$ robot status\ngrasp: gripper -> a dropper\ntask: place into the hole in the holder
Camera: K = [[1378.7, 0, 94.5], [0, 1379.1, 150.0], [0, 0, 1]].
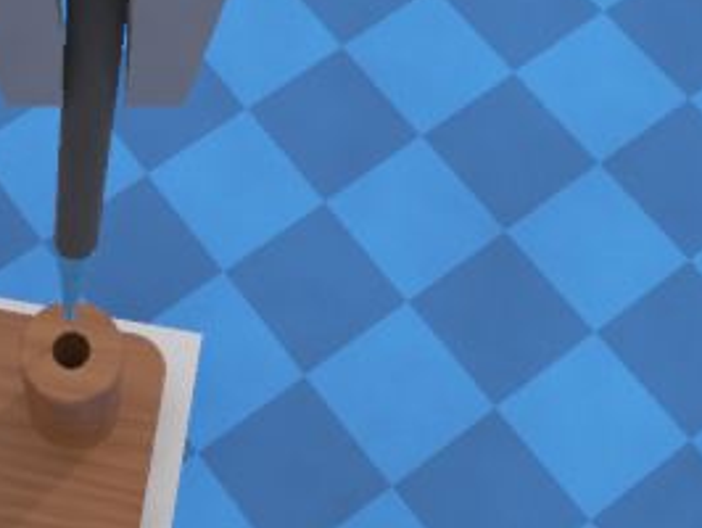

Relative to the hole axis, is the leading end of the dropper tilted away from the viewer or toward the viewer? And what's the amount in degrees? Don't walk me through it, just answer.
2 deg toward
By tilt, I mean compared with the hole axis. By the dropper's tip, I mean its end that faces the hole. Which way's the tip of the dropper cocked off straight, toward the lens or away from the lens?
Toward
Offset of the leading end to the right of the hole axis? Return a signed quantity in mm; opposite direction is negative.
0
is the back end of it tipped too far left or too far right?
right
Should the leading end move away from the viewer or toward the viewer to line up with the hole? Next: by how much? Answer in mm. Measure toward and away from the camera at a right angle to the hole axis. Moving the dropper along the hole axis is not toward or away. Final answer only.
3 mm toward
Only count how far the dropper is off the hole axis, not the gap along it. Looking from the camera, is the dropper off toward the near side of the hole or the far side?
Far side
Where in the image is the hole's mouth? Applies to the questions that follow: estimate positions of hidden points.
(71, 350)
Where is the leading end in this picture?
(69, 319)
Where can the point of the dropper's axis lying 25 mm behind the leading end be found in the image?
(74, 256)
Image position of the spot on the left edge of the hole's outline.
(51, 351)
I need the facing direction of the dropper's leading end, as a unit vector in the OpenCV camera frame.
[-0.05, 0.45, 0.89]
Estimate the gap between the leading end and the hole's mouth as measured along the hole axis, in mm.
5
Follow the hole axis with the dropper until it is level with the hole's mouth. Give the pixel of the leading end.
(69, 328)
